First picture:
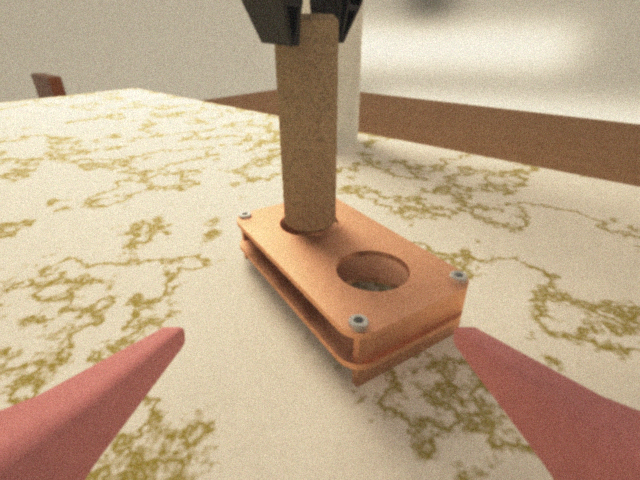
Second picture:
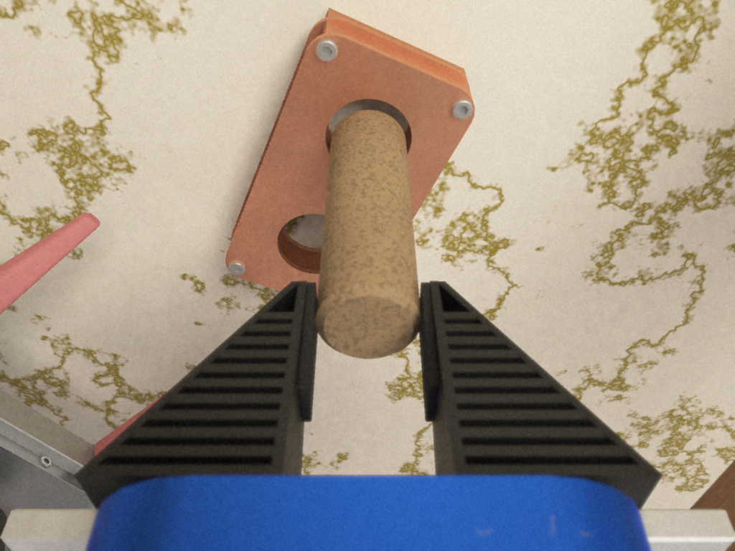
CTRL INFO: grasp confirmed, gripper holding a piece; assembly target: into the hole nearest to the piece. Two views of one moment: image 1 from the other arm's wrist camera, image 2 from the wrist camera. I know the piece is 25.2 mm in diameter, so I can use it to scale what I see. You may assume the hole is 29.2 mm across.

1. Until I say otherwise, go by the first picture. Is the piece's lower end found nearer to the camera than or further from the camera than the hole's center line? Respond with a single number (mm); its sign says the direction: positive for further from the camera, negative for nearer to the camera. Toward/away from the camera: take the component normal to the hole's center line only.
-0.5

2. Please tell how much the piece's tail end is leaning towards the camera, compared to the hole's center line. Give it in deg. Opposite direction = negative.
0
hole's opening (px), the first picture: (309, 222)
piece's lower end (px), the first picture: (310, 222)
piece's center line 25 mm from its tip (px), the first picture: (309, 174)
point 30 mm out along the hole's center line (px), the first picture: (307, 163)
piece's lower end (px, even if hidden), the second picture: (368, 141)
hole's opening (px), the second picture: (368, 139)
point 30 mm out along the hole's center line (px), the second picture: (368, 188)
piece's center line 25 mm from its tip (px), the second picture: (368, 181)
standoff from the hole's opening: 0.2 mm
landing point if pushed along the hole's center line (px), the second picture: (368, 141)
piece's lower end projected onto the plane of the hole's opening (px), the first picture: (310, 222)
